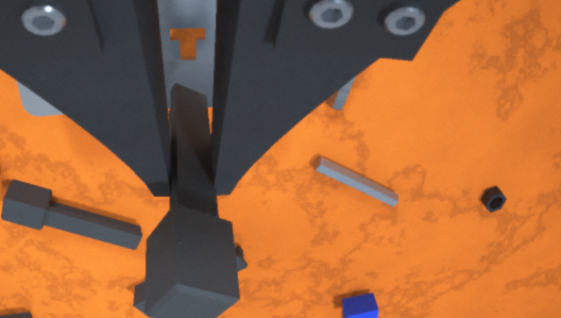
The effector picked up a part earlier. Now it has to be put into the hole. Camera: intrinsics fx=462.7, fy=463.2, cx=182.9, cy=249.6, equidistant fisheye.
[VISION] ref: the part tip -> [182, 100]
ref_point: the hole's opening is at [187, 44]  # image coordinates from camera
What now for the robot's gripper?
Tilt the part's back end 10° to the near side, pivoting on its tip. Twist it 30° counterclockwise, as seen from its back end. Shift the part 1.8 mm right and 9.8 mm to the near side. Then guide it straight in.
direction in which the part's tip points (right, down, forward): [-0.03, -0.83, 0.56]
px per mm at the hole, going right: 3.0
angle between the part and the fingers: 69°
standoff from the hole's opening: 23.0 mm
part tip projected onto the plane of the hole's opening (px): [182, 70]
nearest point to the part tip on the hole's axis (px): [188, 71]
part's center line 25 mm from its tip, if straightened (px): [182, 144]
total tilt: 10°
